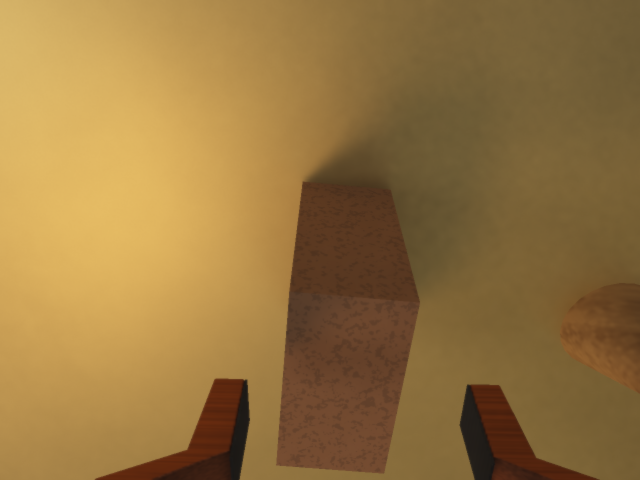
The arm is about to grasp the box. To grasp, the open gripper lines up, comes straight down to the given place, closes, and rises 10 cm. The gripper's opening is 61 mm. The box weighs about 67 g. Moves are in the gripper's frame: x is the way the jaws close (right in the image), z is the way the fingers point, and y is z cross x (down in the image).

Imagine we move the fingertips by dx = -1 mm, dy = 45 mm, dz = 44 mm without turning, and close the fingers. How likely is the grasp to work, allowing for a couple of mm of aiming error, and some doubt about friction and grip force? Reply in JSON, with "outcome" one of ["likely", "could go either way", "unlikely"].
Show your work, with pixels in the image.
Open fingertips: (265, 406) and (420, 409)
Their height above the table: 67 mm
Way in: clear.
The fingers overlap it by 23 mm from their tips.
Width at the pads: 39 mm
Once gripped, the pads press on it head-on.
Weight: about 67 g
Center of mass: (339, 313), 31 mm horizontally from the middle of where it's gripped
The pads can hold that.
Answer: {"outcome": "likely"}

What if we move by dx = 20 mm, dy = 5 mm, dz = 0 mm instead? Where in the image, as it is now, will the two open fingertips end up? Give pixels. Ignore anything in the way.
(320, 413) and (531, 418)

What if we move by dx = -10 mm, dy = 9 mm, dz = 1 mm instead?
(216, 419) and (423, 424)

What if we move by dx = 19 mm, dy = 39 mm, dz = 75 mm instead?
(317, 344) and (456, 348)

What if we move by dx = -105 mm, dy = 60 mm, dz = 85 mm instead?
(57, 360) and (185, 363)

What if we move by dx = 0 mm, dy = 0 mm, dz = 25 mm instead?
(258, 345) and (446, 349)

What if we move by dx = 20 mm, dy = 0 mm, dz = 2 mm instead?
(319, 397) and (532, 402)

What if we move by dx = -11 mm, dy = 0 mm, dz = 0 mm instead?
(210, 399) and (424, 404)

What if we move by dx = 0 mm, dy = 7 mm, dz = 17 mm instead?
(256, 379) and (448, 383)
